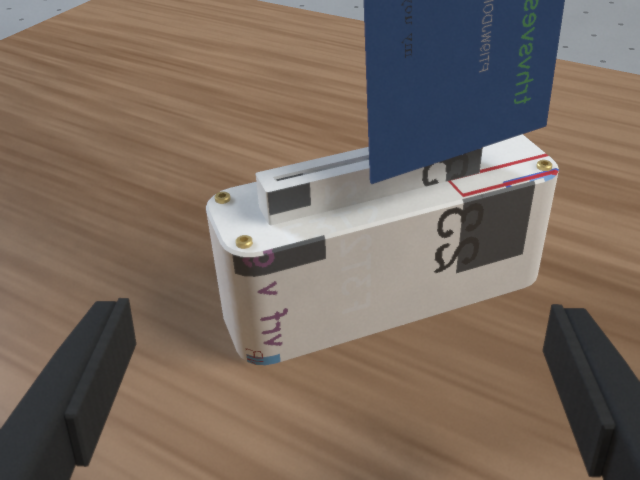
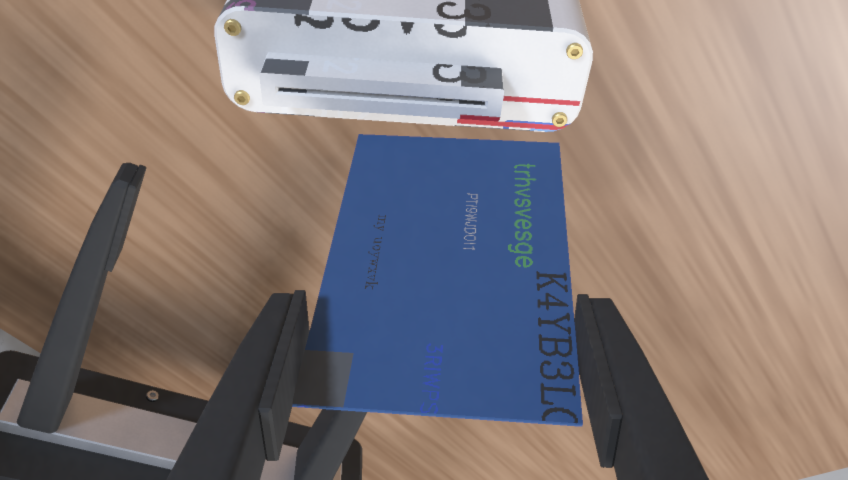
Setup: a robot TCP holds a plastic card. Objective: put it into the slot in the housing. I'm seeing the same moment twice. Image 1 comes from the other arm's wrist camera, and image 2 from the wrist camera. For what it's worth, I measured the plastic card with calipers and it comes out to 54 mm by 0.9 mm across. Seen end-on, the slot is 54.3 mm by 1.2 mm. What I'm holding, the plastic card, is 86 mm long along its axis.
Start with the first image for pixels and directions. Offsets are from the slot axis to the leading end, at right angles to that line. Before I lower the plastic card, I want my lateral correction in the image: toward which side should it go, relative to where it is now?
The left.
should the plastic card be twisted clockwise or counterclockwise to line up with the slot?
clockwise
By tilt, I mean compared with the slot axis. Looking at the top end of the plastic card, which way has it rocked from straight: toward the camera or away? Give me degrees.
Toward the camera, 2°
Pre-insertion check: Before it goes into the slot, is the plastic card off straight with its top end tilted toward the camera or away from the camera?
Its top end is tilted 2° toward the camera.
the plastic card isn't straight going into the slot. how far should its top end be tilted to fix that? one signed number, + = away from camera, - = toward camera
+2°
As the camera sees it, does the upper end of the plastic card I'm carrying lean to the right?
No
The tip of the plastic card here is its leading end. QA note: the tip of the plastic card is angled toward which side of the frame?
Right
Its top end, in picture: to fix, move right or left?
right
